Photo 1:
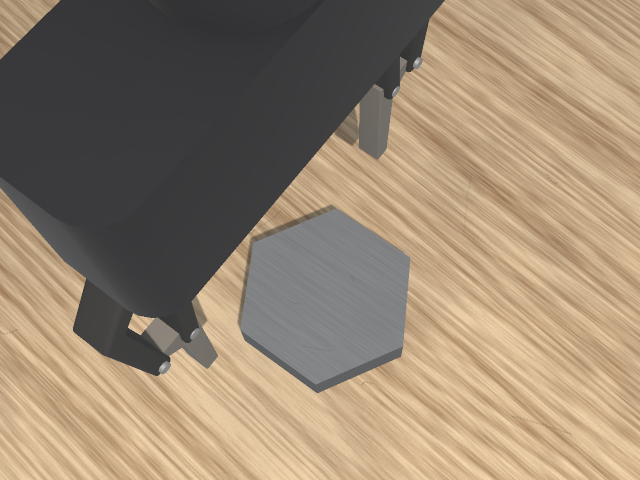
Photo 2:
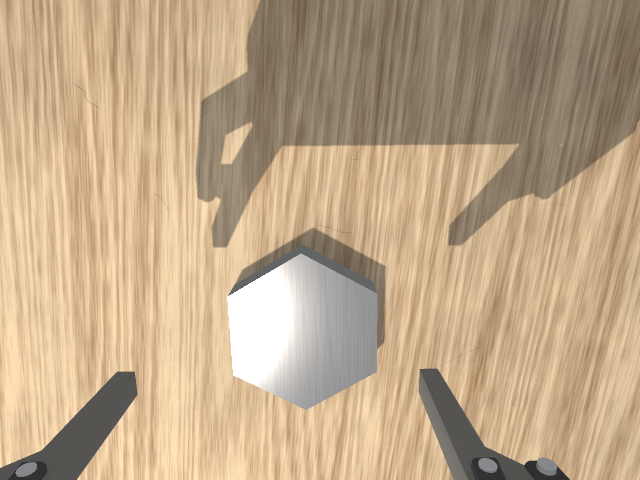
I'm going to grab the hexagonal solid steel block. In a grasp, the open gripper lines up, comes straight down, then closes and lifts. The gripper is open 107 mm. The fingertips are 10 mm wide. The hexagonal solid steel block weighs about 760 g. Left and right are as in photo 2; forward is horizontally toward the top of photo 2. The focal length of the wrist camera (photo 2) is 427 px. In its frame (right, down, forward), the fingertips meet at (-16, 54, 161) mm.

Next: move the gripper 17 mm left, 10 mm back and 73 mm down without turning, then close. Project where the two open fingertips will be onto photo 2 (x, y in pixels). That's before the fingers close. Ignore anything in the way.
(162, 325) and (357, 324)

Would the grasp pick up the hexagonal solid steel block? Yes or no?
No

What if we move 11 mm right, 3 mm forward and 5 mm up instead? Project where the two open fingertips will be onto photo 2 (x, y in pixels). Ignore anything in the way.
(159, 384) and (452, 381)

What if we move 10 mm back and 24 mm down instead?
(161, 372) and (405, 370)

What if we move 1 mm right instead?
(139, 383) and (422, 380)

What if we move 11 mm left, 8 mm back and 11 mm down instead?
(121, 385) and (384, 382)

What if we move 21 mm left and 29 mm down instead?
(117, 347) and (357, 344)

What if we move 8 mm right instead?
(157, 383) and (439, 380)

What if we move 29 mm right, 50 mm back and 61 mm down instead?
(245, 403) and (442, 401)

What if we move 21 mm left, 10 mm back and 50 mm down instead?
(138, 345) and (353, 343)
